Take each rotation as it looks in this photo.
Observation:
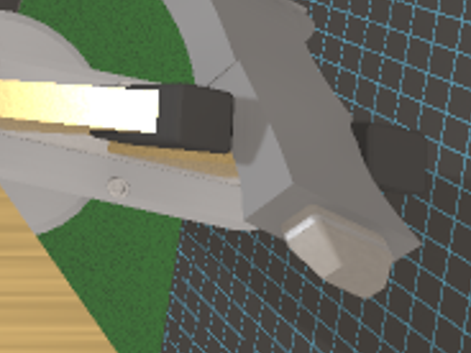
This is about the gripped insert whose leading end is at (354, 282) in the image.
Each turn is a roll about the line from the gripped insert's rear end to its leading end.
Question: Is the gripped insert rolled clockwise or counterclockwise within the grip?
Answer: Clockwise

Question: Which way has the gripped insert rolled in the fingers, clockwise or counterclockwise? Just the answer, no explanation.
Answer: Clockwise

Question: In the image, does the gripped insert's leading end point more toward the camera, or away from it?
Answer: Toward
